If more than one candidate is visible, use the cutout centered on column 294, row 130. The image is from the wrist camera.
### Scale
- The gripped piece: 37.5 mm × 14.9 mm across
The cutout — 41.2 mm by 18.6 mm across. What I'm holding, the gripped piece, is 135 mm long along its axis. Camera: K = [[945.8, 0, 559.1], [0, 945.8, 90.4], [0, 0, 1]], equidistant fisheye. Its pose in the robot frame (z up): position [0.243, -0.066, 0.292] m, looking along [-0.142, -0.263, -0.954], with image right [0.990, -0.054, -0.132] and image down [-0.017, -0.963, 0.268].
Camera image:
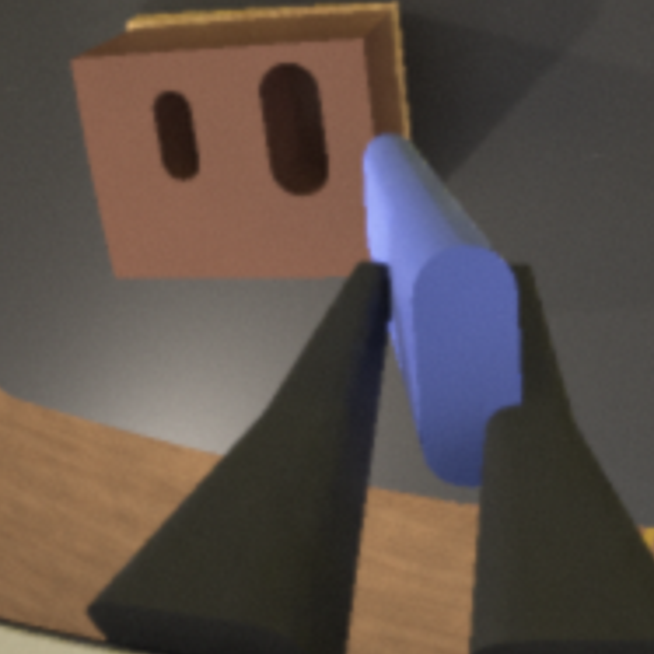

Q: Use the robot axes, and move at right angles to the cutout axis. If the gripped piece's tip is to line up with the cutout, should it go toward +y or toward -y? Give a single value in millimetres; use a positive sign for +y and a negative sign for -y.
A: 17.7

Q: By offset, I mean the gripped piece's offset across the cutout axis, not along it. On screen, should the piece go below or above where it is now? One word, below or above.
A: above

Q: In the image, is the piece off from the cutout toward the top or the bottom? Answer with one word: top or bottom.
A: bottom

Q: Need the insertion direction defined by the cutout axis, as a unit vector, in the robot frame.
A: [-0.13, 0.00, -0.99]

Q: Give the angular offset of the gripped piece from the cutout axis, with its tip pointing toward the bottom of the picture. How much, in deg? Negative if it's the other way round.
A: 11

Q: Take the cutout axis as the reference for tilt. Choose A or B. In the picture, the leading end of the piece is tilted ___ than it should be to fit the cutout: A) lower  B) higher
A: A

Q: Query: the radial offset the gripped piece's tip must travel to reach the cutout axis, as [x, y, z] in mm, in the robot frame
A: [-29.5, 17.7, 3.9]

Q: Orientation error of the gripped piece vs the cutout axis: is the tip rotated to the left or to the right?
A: left

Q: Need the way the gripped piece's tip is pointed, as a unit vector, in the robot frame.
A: [-0.38, -0.17, -0.91]

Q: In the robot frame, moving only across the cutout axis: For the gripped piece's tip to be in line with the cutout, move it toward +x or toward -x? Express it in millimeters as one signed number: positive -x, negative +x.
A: 29.5
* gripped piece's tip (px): (392, 200)
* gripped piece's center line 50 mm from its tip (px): (409, 240)
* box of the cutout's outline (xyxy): [259, 62, 329, 196]
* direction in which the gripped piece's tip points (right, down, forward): [-0.25, -0.07, 0.97]
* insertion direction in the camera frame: [0.00, -0.26, 0.96]

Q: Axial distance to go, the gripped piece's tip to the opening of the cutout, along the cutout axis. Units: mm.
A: Unclear at this size: about 0 to 28 mm. A closer look would settle it.
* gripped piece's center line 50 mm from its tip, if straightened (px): (357, 280)
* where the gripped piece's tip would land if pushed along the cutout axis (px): (399, 184)
